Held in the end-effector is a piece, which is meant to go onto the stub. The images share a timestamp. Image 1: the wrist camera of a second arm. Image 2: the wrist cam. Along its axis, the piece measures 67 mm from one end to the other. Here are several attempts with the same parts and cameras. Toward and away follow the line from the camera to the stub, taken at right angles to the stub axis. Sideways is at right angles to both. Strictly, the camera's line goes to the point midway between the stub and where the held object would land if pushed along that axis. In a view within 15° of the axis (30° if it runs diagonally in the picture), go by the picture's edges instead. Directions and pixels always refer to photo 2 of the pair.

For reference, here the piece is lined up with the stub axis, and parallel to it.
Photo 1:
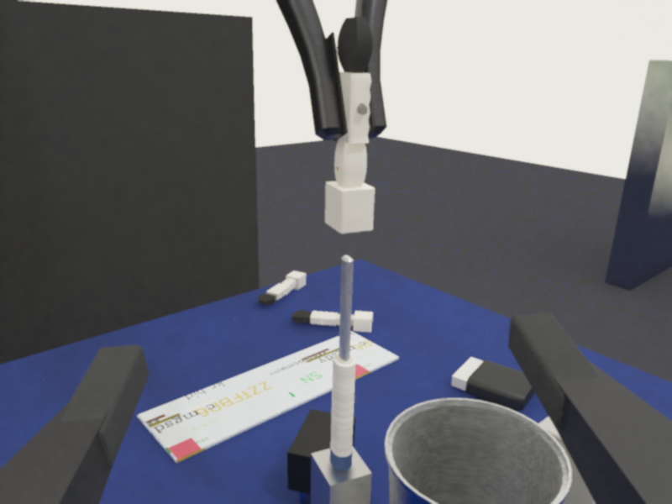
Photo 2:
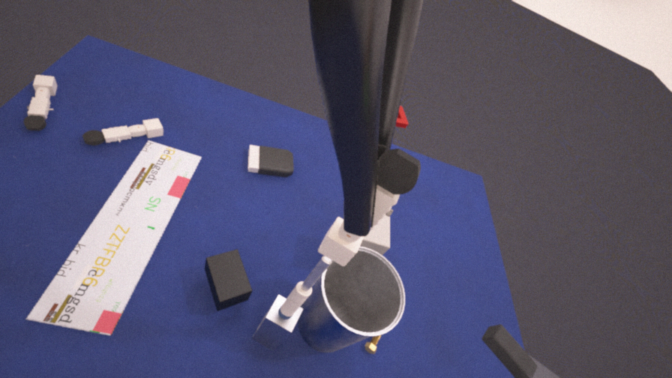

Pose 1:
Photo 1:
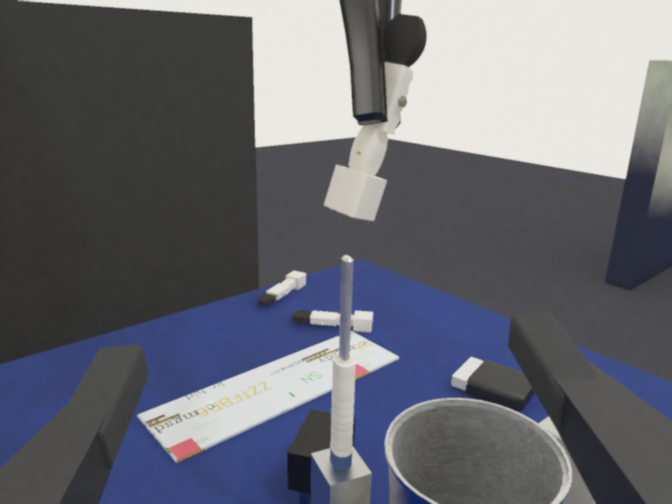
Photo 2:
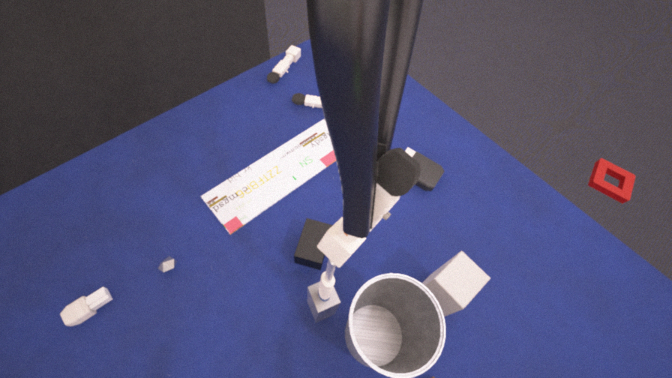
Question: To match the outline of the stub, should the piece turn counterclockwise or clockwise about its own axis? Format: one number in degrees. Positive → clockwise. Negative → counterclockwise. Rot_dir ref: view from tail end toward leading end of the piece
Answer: 25
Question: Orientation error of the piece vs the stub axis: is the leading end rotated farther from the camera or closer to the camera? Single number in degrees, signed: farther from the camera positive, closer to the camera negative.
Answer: -12
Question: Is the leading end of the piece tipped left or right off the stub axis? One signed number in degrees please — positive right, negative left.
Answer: -13
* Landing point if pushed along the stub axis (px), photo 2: [332, 259]

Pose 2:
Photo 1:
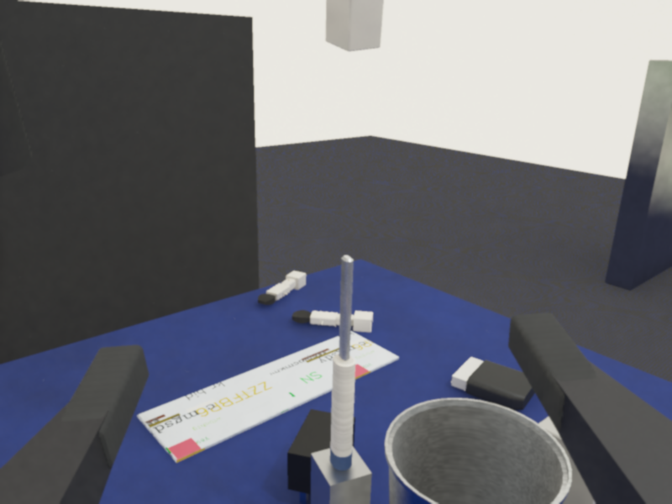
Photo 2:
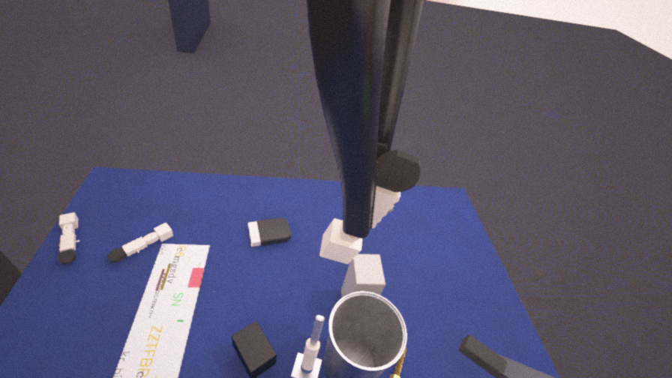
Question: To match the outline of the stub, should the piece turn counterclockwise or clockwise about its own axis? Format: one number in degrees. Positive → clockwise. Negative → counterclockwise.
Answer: 8
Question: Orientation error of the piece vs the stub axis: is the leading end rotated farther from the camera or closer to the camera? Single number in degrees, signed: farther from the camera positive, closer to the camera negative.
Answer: 5
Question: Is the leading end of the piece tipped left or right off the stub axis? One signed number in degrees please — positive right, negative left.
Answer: -13
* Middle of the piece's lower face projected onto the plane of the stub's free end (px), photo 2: [318, 316]

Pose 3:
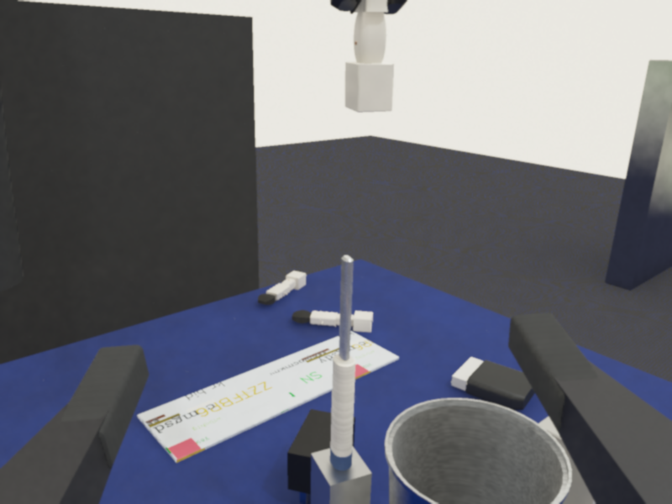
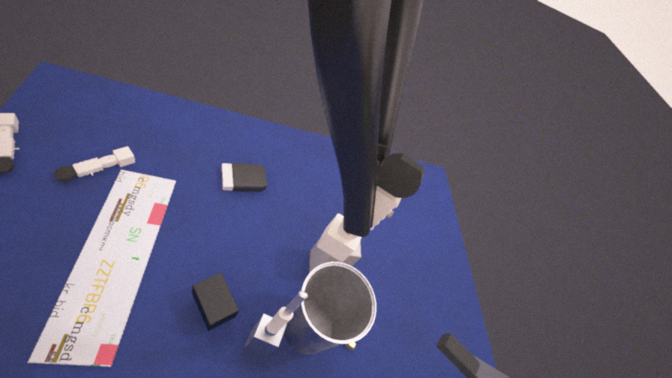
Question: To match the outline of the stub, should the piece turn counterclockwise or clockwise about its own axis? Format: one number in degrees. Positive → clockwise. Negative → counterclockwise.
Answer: -7
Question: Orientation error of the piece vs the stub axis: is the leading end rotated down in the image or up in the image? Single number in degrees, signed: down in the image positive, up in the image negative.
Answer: -2
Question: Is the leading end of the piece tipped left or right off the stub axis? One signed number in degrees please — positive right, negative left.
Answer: -1
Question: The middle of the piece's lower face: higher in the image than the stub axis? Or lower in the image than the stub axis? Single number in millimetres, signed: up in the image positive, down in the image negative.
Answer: 7.7
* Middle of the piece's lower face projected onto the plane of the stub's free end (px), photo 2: [303, 280]

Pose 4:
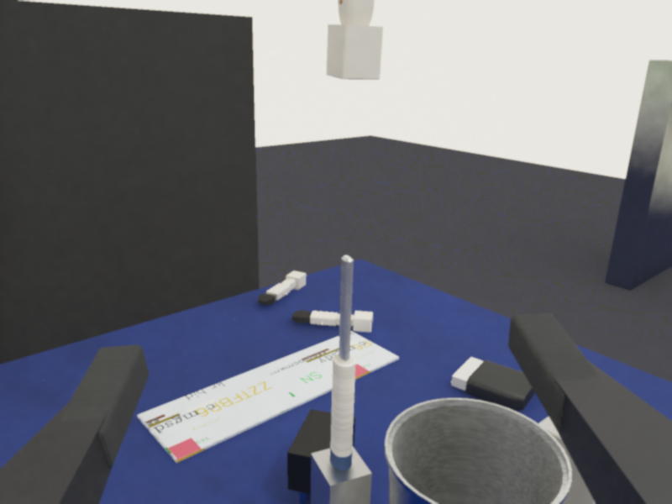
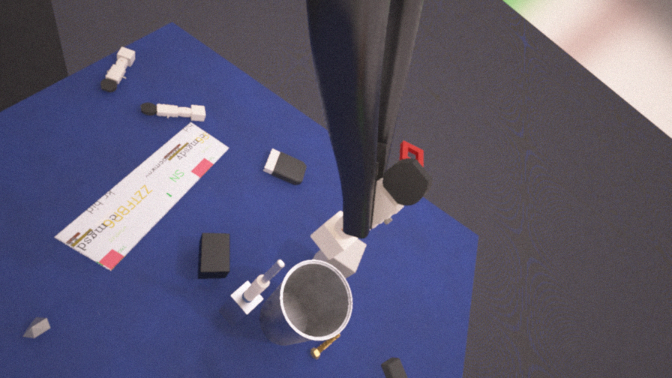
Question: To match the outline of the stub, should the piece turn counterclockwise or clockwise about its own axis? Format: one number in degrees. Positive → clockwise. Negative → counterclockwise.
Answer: -3
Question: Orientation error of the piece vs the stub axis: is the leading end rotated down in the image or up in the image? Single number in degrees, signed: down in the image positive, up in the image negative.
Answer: -2
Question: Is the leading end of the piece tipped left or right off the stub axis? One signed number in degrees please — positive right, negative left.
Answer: -2
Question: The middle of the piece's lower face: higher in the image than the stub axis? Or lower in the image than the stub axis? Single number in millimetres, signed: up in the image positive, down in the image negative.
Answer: -8.9
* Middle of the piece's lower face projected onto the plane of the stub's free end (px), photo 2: [285, 277]
